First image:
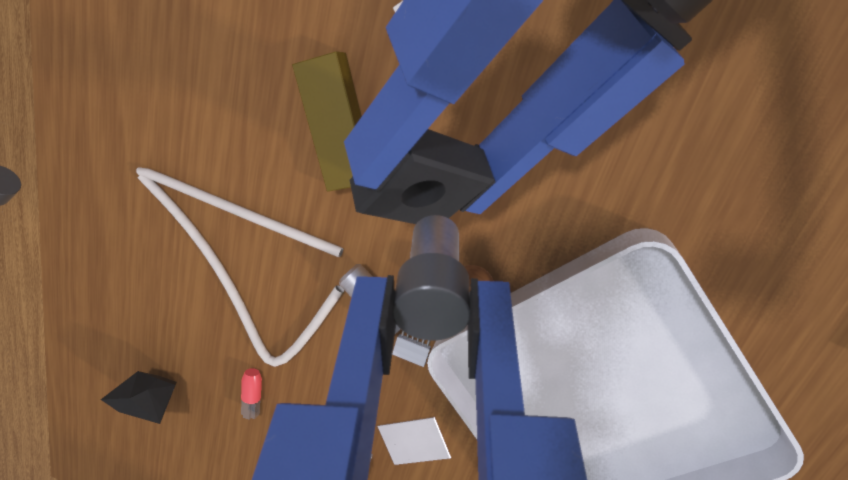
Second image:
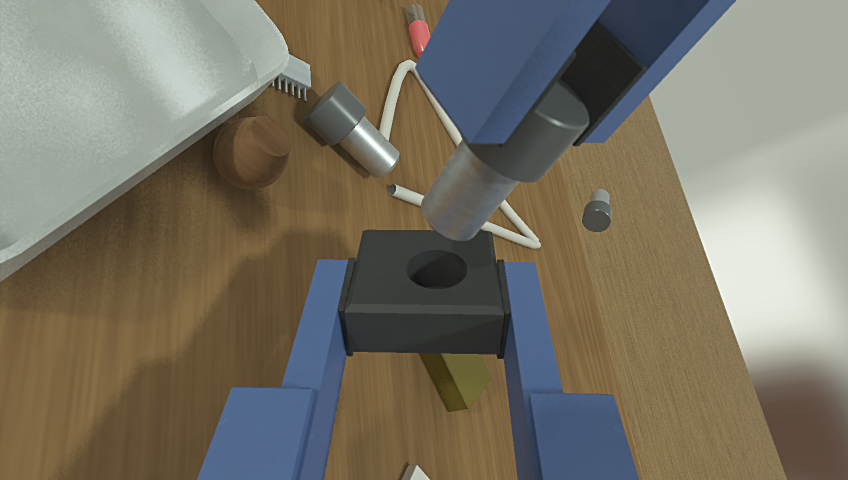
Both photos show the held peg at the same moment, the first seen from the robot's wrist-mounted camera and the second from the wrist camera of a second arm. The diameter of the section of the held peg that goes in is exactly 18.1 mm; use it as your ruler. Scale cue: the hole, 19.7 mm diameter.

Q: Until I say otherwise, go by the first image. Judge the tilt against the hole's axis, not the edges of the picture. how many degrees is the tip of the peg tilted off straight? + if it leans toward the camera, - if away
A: -27°
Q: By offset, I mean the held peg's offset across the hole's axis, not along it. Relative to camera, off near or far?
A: Near
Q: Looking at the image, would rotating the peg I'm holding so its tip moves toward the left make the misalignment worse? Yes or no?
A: No
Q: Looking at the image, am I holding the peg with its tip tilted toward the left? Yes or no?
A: No
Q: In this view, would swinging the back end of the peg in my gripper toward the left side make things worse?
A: Yes
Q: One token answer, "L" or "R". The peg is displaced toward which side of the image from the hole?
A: R
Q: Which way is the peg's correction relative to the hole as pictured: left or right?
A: Left
